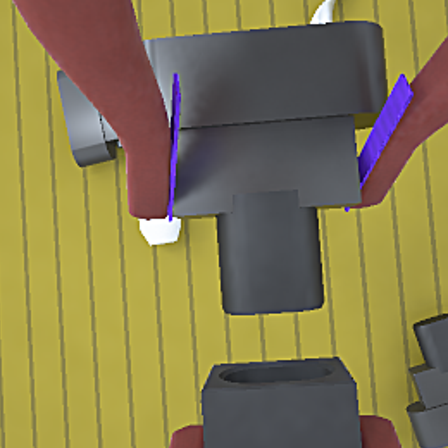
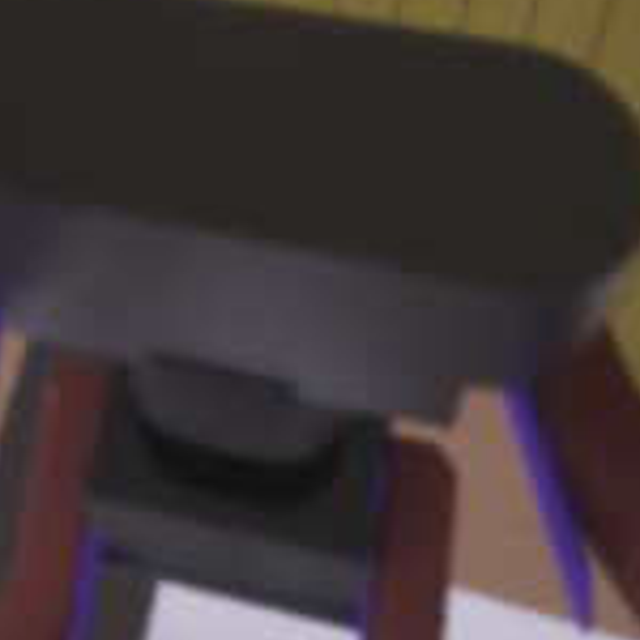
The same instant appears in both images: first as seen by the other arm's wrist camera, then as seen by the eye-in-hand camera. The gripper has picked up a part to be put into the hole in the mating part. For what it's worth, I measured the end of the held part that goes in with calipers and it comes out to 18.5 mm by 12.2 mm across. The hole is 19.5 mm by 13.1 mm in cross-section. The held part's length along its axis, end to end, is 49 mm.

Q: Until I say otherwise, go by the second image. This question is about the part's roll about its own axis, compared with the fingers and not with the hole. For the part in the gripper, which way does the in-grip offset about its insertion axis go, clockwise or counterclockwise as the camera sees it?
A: clockwise
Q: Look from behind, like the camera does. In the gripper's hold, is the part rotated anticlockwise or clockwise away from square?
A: It's rotated clockwise by 15 degrees.
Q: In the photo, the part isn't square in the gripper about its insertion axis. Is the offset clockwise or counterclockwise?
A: Clockwise
